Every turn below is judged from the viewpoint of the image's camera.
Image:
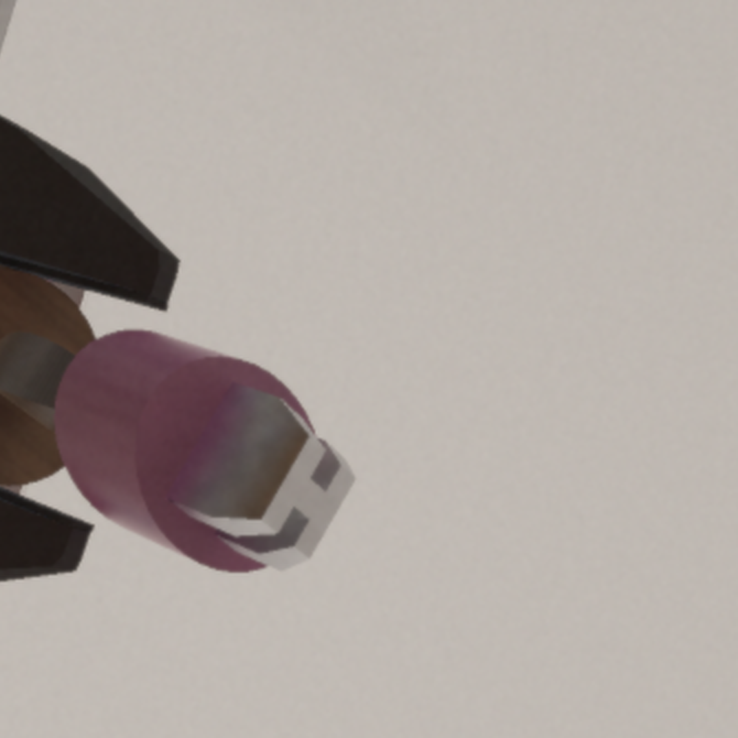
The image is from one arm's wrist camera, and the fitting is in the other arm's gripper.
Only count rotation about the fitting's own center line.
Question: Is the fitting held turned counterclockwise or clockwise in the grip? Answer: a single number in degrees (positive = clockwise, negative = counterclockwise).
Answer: +14
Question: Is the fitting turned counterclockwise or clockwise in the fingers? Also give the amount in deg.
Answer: Clockwise, 14°
